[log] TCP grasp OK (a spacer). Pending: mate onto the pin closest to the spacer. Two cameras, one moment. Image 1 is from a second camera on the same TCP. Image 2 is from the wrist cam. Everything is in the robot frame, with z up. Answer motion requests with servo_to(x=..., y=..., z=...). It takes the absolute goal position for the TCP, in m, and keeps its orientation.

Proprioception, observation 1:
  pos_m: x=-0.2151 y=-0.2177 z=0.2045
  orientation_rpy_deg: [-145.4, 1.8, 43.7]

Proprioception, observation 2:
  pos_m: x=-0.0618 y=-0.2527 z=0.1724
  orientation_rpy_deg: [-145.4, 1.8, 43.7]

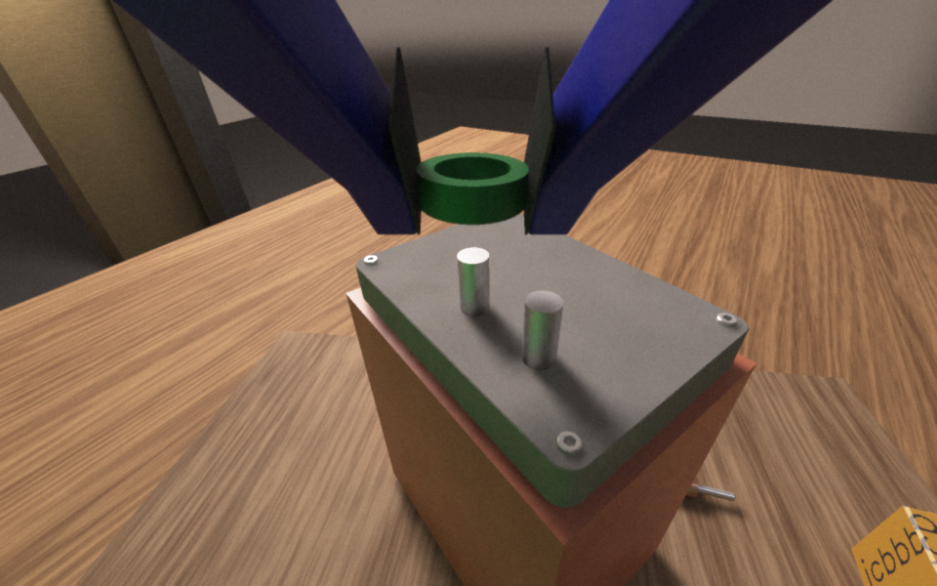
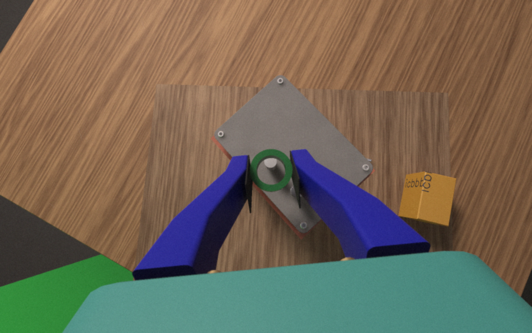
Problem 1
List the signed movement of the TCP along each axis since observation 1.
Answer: x=0.1533 y=-0.0350 z=-0.0321

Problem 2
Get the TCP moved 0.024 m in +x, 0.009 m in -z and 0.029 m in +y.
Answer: servo_to(x=-0.0378, y=-0.2237, z=0.1634)
